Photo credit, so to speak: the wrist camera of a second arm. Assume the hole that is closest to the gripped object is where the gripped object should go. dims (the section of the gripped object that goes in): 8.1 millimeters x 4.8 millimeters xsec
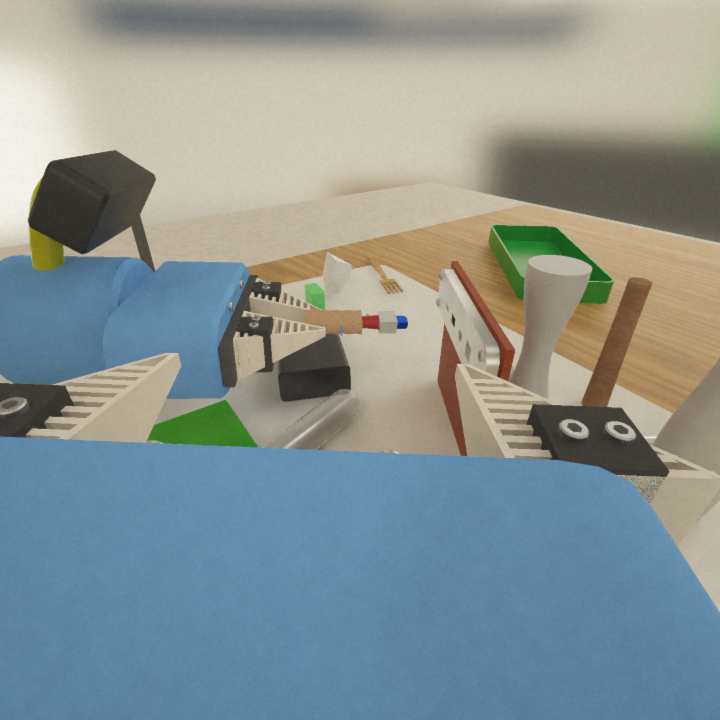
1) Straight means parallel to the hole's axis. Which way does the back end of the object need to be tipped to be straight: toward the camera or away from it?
The back end needs to be tipped away from the camera.

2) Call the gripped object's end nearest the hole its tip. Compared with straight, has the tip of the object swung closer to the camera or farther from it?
farther
